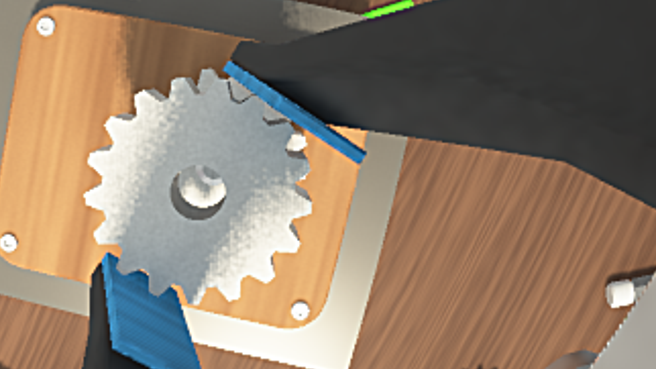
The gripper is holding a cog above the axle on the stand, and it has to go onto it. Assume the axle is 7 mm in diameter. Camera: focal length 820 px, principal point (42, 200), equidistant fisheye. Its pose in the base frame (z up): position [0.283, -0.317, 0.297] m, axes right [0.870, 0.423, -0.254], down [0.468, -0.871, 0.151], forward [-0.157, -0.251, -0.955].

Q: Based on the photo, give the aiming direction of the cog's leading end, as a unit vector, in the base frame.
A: [0.00, 0.00, -1.00]

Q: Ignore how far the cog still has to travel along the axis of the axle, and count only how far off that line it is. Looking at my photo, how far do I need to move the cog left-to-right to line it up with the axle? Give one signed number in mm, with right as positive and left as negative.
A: +1 mm

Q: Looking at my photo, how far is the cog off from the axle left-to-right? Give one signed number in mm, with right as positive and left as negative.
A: -1 mm

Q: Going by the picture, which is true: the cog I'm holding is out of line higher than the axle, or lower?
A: lower

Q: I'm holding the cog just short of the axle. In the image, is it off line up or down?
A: down

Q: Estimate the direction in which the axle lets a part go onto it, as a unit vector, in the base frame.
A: [0.00, 0.00, -1.00]

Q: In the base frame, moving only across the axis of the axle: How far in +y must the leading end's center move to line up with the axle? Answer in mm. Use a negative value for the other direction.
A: 2

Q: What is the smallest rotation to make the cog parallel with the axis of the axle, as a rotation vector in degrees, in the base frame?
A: [0, 0, 0]

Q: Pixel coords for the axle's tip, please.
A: (213, 167)

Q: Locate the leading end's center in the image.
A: (203, 181)

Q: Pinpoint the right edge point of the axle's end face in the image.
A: (225, 168)

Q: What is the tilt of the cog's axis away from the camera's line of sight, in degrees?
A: 8.3°

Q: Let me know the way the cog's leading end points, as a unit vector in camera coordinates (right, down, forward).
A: [0.25, -0.15, 0.96]

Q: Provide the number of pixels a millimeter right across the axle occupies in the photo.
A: 5.4

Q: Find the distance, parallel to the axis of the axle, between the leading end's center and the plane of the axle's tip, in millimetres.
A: Unclear when looking along the axis: roughly 0 to 11 mm. A look from the side would settle it.

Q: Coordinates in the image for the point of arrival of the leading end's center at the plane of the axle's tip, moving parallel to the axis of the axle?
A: (206, 175)

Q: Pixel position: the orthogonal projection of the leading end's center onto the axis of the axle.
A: (211, 173)
